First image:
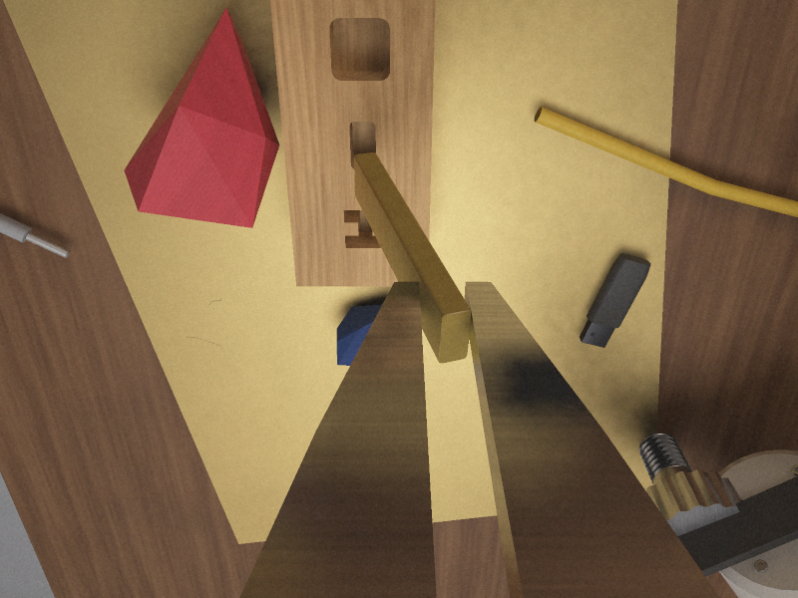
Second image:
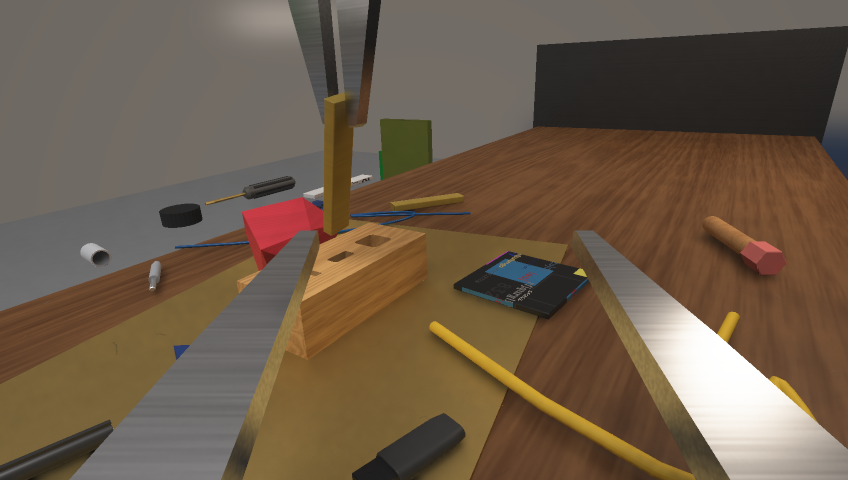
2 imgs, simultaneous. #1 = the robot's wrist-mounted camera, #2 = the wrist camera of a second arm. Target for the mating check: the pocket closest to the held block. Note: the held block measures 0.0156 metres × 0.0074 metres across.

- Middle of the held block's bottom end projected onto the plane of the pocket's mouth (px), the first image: (367, 154)
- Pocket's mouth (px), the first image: (363, 146)
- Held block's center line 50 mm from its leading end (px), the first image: (414, 263)
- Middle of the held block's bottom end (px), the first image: (365, 175)
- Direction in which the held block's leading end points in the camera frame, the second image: [-0.13, 0.78, 0.61]
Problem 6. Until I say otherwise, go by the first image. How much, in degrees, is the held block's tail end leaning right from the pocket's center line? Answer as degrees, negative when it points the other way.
18
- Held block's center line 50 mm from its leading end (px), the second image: (338, 153)
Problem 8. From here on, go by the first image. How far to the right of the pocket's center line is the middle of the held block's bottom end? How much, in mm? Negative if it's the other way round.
2.1
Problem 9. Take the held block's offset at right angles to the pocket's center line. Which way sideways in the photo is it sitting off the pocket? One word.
right
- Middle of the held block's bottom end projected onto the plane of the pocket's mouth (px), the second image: (339, 258)
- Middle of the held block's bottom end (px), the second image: (336, 228)
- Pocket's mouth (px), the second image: (340, 256)
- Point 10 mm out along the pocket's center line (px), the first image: (361, 155)
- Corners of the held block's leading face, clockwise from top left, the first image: (353, 154), (376, 151), (376, 194), (354, 197)
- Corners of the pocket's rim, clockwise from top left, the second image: (326, 259), (345, 250), (355, 253), (336, 262)
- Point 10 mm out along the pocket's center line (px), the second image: (339, 241)
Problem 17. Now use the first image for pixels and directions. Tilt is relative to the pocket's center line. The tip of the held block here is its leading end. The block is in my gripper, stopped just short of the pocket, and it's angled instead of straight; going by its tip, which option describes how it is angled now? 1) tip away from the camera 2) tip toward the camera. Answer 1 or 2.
2
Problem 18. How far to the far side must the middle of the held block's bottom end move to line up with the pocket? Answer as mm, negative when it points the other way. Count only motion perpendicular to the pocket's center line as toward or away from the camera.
-2.8
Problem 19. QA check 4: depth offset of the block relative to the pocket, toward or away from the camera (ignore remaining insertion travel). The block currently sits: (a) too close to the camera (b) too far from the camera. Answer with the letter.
b
